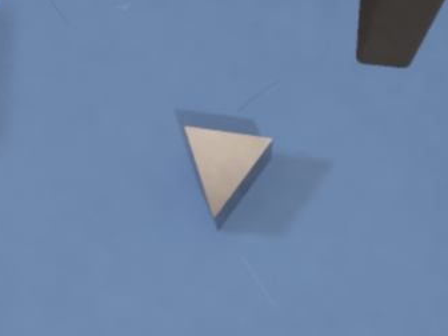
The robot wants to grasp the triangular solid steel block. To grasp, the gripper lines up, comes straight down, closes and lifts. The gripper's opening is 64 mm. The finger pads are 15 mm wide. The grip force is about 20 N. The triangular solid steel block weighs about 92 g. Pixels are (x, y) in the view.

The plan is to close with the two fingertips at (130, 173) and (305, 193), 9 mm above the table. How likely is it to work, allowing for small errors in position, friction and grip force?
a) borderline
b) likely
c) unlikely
a
